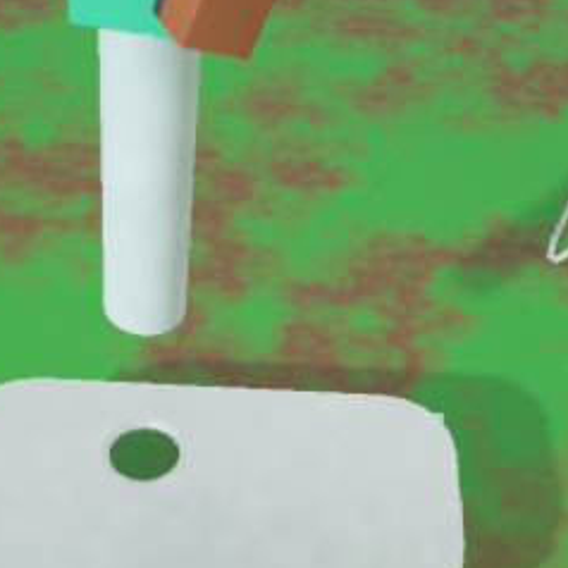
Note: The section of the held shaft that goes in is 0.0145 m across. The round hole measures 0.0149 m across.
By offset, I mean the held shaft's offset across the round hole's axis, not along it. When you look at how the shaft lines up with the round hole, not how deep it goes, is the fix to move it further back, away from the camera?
Yes

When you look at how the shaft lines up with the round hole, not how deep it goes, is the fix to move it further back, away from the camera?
Yes

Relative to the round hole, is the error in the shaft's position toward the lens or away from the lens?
Toward the lens

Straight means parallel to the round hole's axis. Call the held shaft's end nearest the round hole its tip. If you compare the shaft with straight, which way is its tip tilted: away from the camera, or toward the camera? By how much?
Away from the camera, 2 degrees

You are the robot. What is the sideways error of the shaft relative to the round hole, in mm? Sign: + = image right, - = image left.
+2.5 mm

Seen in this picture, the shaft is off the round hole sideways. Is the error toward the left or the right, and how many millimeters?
Toward the right, 2.5 mm

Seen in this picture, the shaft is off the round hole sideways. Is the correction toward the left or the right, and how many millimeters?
Toward the left, 2.5 mm

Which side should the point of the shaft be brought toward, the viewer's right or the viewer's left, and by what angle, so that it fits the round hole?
The viewer's right, 4°

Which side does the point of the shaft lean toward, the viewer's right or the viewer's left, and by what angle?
The viewer's left, 4°

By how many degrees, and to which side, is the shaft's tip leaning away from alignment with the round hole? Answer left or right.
4 degrees, left
